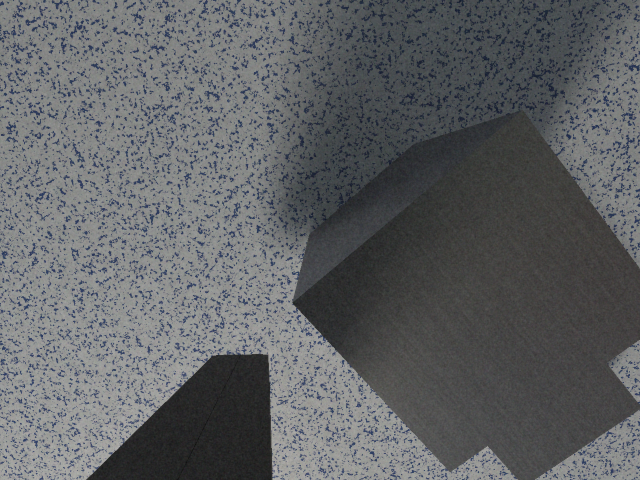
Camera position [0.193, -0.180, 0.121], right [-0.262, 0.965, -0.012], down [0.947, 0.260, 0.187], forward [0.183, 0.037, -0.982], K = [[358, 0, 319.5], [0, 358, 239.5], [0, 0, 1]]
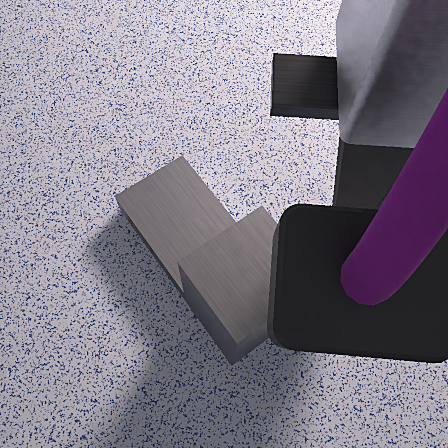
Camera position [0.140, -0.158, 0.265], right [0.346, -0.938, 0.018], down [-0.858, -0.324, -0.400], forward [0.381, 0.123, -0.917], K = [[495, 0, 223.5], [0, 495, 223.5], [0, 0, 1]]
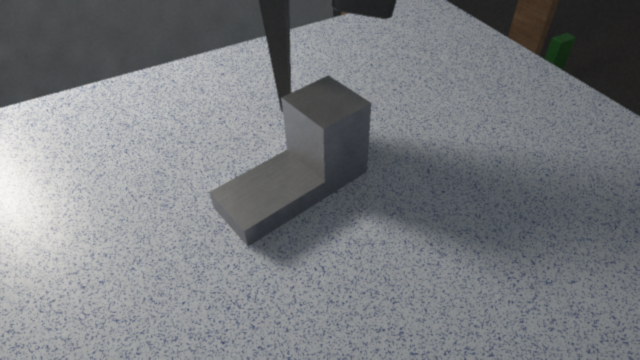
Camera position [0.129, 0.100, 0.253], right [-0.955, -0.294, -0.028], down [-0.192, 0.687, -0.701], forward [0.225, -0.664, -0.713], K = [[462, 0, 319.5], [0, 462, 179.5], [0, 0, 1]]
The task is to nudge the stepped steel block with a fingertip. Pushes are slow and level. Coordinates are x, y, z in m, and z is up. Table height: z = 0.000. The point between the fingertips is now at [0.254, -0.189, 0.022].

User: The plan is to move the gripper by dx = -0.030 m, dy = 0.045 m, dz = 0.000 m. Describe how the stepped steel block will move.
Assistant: It slides along with almost no turn.

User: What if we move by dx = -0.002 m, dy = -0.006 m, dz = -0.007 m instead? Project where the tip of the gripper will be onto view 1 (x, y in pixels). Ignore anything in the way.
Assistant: [231, 342]

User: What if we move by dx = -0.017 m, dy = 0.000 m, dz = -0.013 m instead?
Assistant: [262, 298]

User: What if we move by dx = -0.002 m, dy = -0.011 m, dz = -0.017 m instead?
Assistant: [225, 325]

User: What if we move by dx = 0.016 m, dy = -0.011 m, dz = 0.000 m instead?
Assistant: [197, 401]

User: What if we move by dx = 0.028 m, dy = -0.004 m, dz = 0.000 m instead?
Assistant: [210, 438]
